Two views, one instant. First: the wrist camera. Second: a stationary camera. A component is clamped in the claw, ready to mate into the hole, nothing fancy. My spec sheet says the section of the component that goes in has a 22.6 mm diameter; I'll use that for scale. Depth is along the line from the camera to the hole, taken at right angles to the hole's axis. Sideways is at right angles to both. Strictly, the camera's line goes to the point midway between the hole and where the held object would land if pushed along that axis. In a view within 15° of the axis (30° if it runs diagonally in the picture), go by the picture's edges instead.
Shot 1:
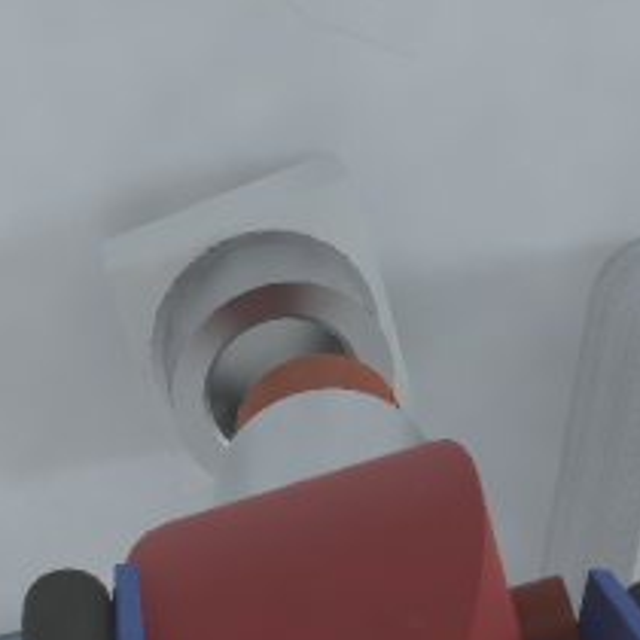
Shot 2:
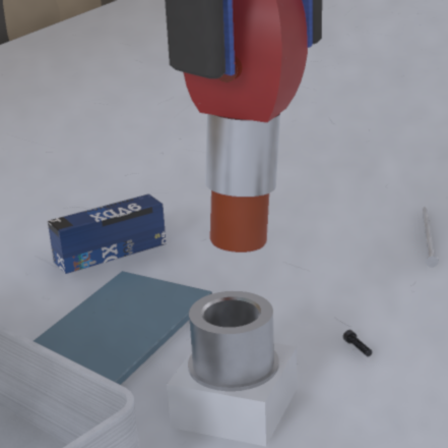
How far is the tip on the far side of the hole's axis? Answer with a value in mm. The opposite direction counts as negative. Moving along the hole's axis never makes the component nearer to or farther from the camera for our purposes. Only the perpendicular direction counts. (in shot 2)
-3.9

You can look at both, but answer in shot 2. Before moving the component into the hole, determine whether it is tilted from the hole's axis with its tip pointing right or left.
Left

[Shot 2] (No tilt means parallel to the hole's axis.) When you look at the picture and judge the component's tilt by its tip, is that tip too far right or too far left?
The tip is too far left.

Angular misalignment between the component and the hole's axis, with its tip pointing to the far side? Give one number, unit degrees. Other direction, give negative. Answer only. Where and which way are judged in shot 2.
-4

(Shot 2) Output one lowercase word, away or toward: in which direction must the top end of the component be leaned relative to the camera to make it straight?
toward

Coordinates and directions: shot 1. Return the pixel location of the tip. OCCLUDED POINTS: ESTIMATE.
[317, 431]

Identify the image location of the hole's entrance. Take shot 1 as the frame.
[282, 392]

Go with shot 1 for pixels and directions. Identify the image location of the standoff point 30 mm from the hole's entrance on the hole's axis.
[308, 459]

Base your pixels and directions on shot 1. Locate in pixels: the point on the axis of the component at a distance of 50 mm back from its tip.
[334, 583]

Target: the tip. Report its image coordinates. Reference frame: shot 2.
[238, 241]

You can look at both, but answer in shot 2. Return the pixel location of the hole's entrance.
[231, 311]

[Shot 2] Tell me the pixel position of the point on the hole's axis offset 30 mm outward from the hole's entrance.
[228, 247]

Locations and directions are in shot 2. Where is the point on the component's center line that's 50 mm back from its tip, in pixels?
[243, 117]

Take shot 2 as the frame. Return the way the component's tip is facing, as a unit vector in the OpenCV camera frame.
[-0.06, 0.90, 0.44]

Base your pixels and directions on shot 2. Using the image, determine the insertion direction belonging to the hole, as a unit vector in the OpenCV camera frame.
[0.01, 0.86, 0.51]

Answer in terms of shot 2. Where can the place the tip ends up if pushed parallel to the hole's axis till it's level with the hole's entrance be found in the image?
[241, 316]

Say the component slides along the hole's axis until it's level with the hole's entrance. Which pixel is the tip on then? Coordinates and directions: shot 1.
[285, 357]
